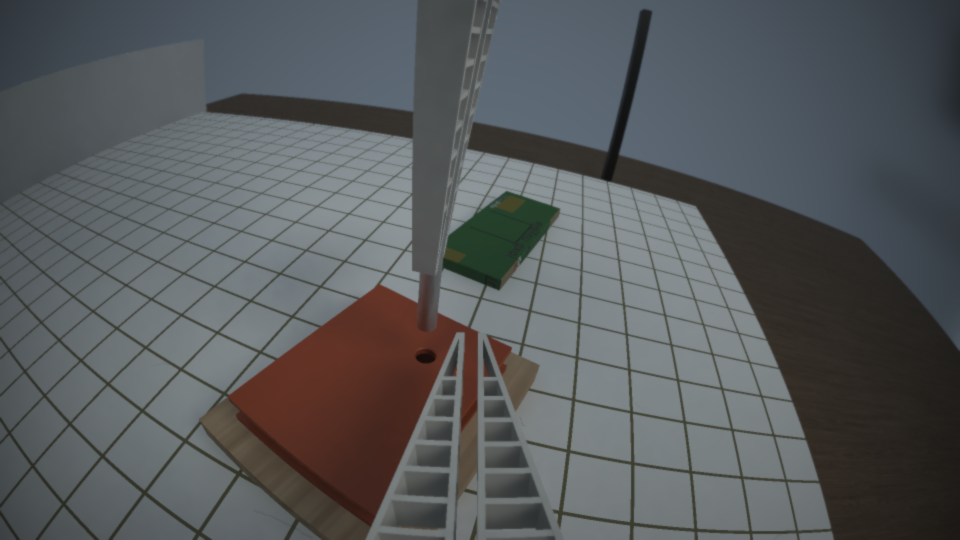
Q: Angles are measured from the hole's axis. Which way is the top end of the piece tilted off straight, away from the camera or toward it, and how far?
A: Toward the camera, 2 degrees
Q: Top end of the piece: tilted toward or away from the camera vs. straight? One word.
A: toward
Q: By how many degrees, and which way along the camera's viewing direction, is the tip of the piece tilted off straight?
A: 2° away from the camera
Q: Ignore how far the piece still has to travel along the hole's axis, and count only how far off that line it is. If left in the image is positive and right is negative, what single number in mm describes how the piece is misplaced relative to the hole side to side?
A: +0.7 mm
